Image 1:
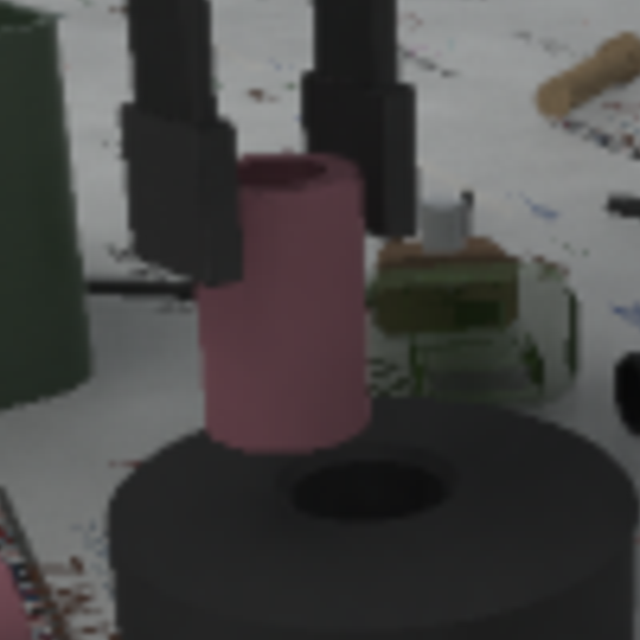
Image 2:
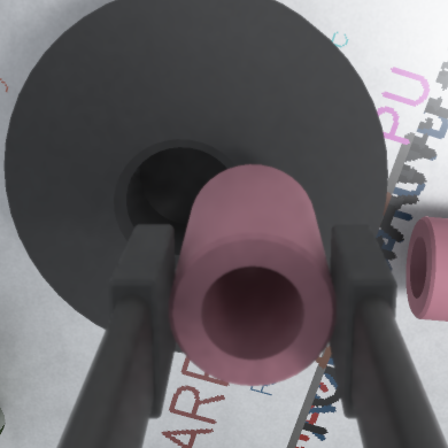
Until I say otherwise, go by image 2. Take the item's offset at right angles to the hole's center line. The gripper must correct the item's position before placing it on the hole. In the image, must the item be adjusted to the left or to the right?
To the left
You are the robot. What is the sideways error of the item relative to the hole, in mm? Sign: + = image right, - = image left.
+12.5 mm
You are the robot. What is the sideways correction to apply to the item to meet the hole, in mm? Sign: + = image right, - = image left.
-12.5 mm
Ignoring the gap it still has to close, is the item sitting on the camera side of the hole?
Yes
